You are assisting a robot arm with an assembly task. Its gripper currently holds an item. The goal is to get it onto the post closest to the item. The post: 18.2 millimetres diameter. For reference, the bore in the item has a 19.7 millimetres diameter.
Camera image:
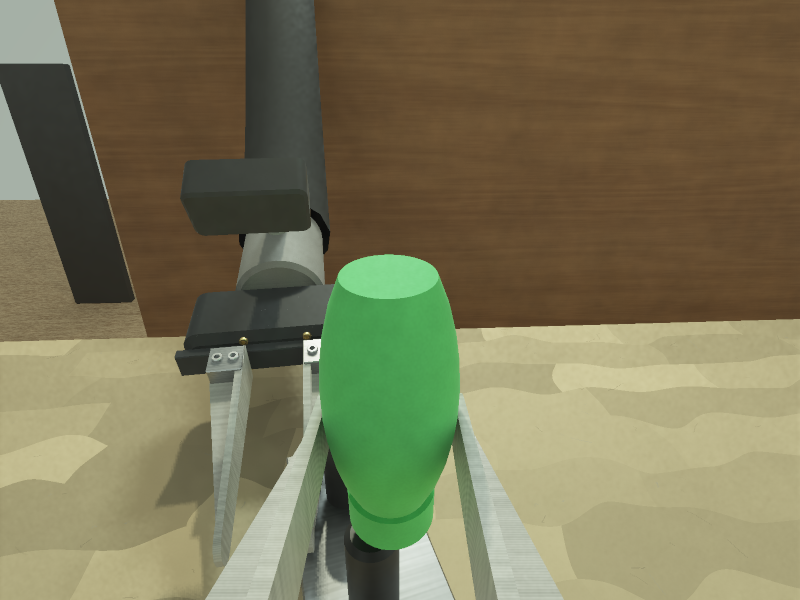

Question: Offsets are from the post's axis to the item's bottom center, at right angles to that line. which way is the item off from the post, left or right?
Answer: right
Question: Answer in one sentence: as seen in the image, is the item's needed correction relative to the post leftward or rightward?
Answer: Its needed correction is leftward.
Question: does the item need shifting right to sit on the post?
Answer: no
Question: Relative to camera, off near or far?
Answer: Far
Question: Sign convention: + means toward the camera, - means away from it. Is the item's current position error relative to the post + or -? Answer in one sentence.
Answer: The error is -.
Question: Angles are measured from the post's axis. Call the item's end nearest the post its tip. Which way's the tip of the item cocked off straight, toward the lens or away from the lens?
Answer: Away
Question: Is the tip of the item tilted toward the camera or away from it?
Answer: away
